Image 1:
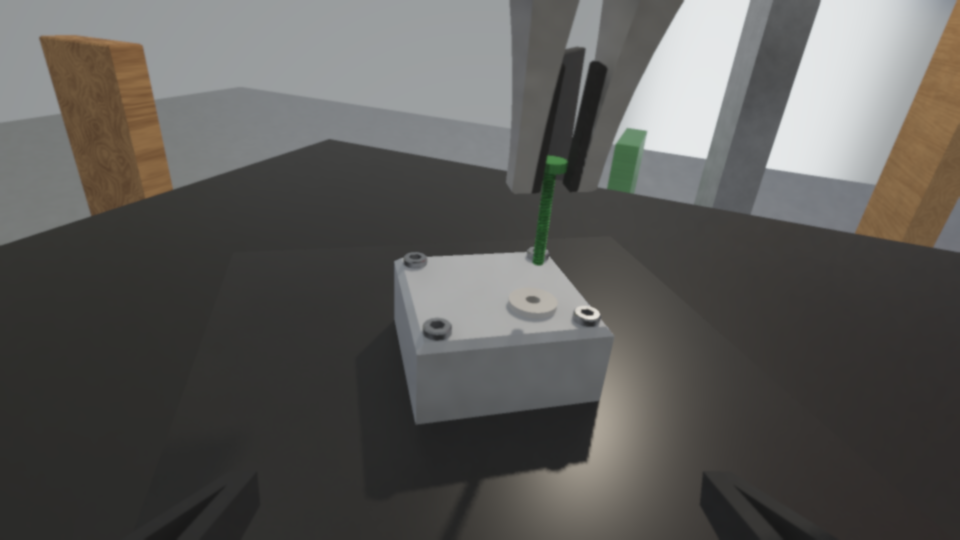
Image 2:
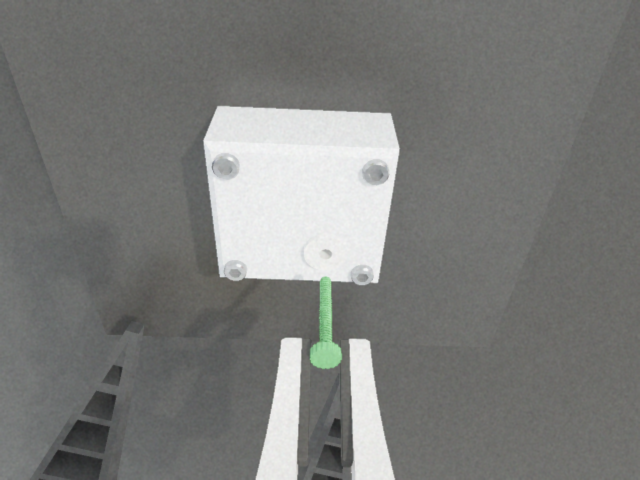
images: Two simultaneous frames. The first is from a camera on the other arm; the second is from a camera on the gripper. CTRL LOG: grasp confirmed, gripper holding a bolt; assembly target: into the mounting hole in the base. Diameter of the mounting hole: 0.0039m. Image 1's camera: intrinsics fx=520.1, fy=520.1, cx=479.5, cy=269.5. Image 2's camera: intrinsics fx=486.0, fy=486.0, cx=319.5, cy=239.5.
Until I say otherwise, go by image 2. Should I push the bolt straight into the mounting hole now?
Yes. It's lined up and straight, so slide it straight in.
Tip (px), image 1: (537, 263)
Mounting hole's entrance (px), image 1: (533, 299)
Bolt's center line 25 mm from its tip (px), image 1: (551, 165)
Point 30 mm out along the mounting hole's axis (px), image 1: (548, 188)
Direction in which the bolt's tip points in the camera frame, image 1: [-0.07, 0.88, 0.46]
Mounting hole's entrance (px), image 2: (325, 254)
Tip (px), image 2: (325, 279)
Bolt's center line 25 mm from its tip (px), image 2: (325, 355)
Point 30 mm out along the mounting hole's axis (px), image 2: (325, 336)
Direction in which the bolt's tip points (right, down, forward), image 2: [0.01, -0.63, 0.78]
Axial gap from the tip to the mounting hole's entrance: 10.5 mm
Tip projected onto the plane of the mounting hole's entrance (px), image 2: (325, 254)
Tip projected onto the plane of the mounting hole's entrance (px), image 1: (532, 299)
